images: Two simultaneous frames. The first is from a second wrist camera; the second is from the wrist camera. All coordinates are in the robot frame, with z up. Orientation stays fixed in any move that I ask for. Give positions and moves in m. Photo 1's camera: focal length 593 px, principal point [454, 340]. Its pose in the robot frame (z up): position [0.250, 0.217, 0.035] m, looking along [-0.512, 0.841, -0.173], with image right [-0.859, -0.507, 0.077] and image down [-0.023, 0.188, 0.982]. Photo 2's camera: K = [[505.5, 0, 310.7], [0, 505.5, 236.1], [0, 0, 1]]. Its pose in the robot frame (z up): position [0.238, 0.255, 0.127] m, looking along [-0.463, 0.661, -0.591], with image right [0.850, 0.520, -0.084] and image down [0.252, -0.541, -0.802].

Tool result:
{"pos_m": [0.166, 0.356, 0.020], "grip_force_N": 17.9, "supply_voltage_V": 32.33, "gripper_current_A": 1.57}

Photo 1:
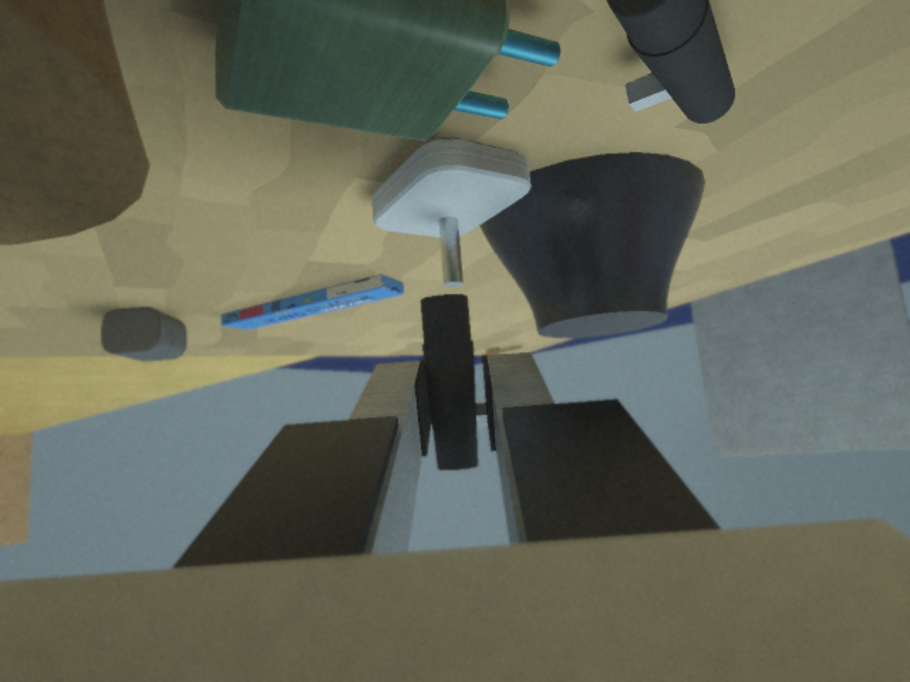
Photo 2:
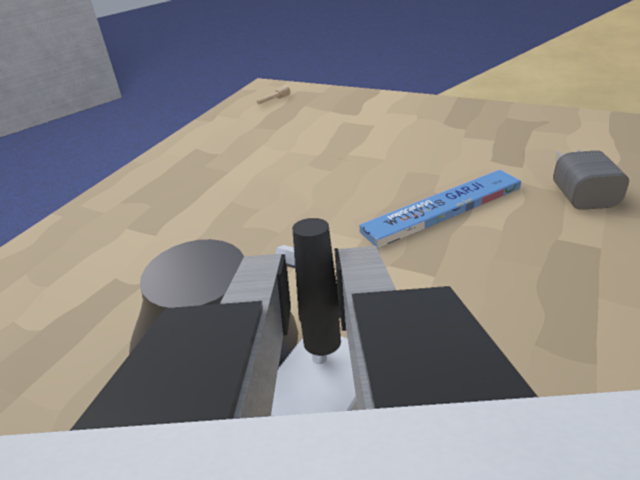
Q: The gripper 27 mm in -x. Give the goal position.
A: [0.139, 0.356, 0.020]
